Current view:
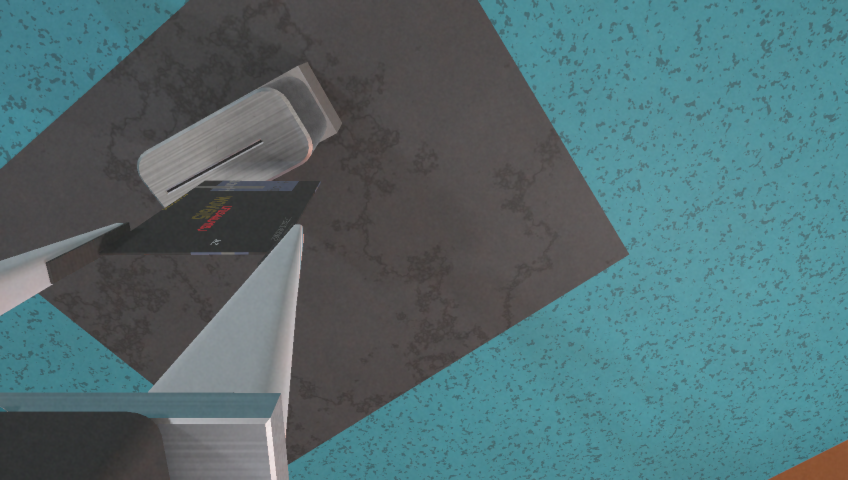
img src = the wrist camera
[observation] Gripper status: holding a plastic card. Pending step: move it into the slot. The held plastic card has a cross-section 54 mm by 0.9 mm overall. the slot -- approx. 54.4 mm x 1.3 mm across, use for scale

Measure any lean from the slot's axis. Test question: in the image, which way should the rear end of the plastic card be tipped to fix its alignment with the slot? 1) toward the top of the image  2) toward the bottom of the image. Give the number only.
2
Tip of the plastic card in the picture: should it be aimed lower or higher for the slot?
higher
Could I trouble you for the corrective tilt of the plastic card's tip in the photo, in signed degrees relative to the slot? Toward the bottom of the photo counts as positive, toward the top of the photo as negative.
-2°
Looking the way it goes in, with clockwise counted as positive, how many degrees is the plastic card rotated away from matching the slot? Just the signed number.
+28
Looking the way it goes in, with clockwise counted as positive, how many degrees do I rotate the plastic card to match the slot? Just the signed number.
-28
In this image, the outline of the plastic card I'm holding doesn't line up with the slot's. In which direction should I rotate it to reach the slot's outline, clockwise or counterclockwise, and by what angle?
Counterclockwise, 28°.
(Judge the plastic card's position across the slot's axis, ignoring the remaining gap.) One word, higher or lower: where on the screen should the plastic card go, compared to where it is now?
higher
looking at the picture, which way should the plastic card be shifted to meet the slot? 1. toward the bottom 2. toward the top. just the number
2
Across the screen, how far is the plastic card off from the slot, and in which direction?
24.6 mm to the right
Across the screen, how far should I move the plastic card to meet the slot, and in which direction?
24.6 mm to the left
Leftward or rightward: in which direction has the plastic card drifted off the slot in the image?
Rightward
